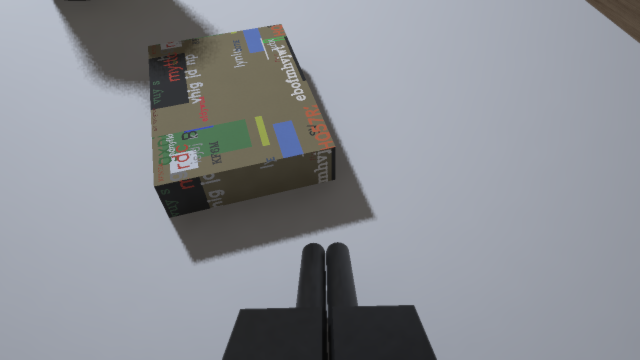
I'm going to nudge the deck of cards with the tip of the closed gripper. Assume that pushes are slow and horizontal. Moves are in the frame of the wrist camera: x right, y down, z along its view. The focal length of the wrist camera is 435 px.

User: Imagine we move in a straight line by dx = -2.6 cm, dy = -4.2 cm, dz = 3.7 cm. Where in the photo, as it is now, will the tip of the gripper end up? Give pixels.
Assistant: (259, 152)

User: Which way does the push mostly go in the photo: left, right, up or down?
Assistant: up

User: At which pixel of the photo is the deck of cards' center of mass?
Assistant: (233, 106)

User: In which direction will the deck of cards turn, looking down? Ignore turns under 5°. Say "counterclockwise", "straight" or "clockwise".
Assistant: straight

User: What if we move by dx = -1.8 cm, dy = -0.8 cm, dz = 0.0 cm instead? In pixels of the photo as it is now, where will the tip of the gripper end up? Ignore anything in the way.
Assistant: (270, 252)

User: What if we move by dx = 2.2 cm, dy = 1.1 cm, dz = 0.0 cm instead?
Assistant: (396, 310)
